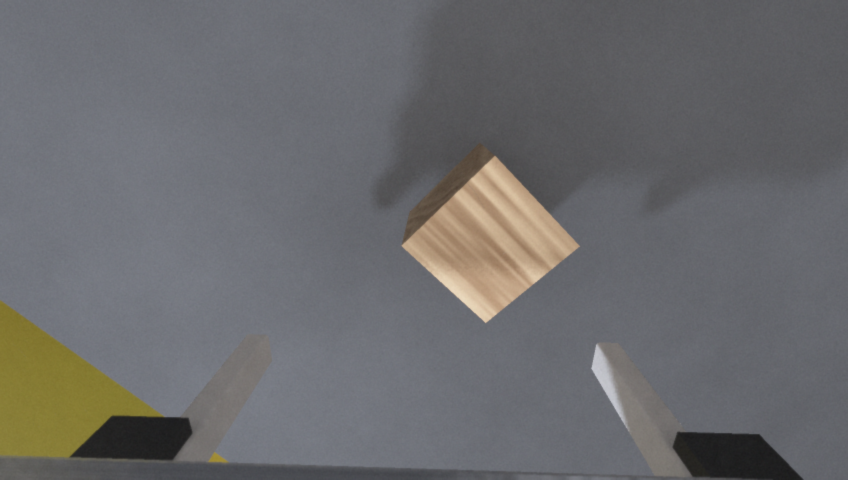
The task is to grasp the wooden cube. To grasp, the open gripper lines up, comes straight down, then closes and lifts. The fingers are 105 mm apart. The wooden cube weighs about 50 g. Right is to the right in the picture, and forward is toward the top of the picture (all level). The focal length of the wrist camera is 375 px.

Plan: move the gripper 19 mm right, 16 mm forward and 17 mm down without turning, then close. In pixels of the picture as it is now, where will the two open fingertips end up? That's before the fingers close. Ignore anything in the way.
(336, 281) and (637, 287)

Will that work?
No

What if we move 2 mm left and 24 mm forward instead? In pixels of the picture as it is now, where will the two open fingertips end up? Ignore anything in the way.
(252, 283) and (598, 290)

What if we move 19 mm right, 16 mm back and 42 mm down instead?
(355, 320) and (592, 325)

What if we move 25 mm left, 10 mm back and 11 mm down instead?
(218, 352) and (507, 359)

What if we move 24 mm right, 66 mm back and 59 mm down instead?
(376, 385) and (575, 391)
